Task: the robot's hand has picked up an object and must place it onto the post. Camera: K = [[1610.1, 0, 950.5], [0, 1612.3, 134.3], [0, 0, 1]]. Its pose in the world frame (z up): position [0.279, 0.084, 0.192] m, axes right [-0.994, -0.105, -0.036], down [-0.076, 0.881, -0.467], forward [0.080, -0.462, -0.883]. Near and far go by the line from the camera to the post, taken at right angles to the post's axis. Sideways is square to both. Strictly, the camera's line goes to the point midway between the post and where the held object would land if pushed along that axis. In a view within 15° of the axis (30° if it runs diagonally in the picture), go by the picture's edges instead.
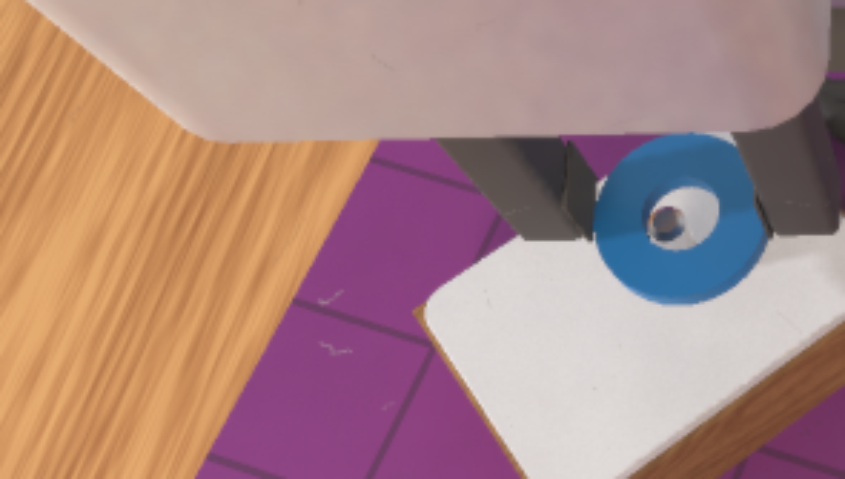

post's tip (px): x=665, y=221
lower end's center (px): x=686, y=223
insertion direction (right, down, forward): [0.04, 0.47, 0.88]
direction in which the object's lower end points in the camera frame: [0.09, 0.41, 0.91]
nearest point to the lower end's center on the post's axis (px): x=663, y=218
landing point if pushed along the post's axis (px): x=688, y=226
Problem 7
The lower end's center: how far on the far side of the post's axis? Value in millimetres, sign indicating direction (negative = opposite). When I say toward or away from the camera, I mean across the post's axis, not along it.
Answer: -3
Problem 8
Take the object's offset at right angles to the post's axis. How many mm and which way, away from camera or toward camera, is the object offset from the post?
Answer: 3 mm toward the camera.
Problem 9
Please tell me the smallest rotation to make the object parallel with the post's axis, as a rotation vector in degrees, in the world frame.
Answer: [4, -3, 0]
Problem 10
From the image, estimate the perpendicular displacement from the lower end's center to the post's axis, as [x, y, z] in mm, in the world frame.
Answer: [4.1, -0.6, 0.0]
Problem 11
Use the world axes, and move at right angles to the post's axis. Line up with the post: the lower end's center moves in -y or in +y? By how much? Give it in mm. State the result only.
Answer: -y, 1 mm
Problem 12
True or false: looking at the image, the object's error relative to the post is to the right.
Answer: True
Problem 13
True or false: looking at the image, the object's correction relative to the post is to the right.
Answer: False
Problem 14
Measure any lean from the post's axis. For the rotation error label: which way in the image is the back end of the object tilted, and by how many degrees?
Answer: Left, 4°
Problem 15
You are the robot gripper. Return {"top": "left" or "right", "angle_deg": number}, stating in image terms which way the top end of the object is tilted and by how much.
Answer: {"top": "left", "angle_deg": 4}
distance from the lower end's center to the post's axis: 4 mm
